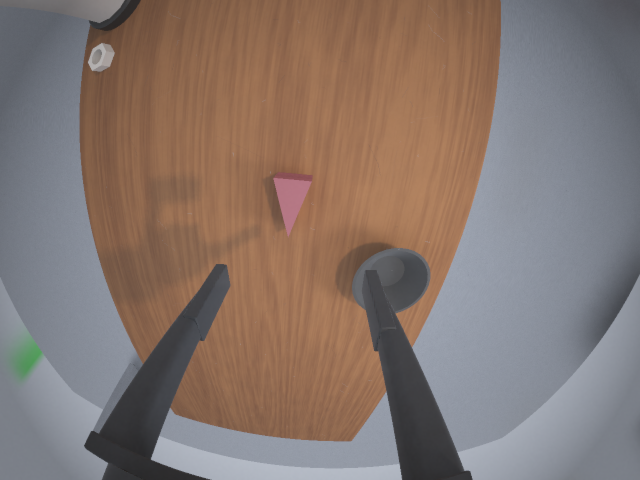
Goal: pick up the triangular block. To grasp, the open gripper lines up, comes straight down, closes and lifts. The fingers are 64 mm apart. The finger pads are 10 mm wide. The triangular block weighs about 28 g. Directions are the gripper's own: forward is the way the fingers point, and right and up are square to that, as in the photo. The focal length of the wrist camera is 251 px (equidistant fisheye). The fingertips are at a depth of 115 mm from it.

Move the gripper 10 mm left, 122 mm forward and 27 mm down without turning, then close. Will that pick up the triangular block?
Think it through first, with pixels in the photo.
Open fingertips: (263, 227) and (330, 229)
Their height above the table: 35 mm
Way in: clear.
Between the pads: nothing. They close 5 mm short of it.
Answer: No
